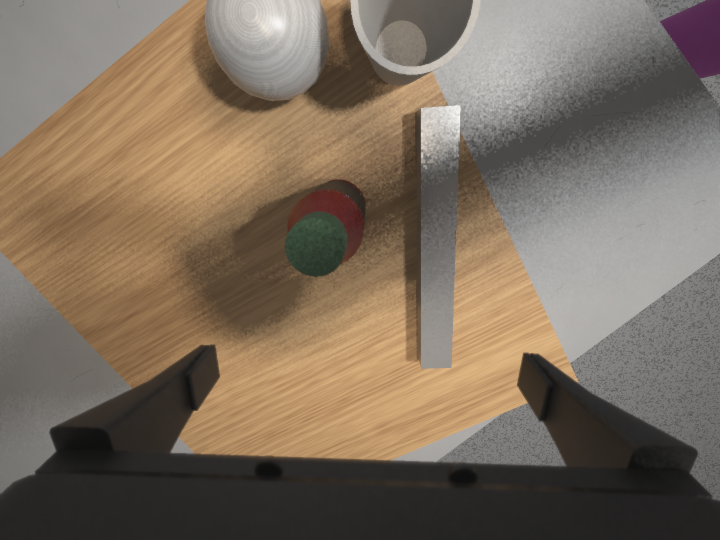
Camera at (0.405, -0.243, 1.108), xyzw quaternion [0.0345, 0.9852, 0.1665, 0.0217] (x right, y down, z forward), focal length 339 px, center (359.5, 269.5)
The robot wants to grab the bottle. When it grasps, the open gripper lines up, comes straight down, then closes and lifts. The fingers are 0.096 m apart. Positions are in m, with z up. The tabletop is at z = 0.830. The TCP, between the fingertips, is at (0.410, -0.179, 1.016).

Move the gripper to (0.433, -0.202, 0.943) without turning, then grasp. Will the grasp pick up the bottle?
Yes

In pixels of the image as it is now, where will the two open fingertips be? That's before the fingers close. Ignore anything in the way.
(224, 240) and (415, 243)

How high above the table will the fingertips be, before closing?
0.113 m
